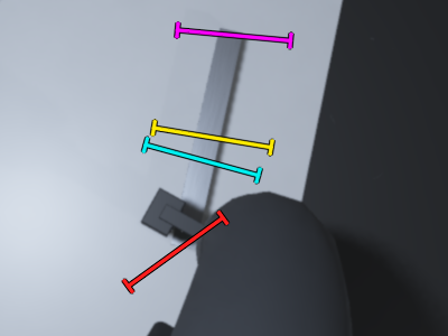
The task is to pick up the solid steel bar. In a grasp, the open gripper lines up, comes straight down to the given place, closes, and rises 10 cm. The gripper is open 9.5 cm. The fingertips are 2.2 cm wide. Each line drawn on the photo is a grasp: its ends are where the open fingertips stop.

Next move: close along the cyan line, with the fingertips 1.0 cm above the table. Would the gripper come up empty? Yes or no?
No
